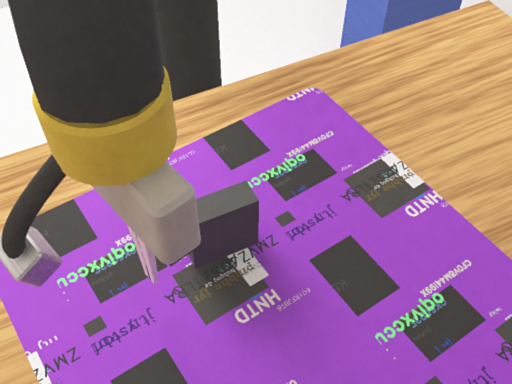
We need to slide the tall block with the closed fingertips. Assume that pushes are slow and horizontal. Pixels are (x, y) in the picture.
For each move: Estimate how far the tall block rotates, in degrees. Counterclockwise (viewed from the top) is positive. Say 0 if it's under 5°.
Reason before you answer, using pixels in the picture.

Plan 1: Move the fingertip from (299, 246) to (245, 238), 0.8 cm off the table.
Center of mass: (220, 225)
Looking along the push, its line passes 0.7 cm right of the center of mass.
Pushing on the right turns it counterclockwise.
Answer: 10
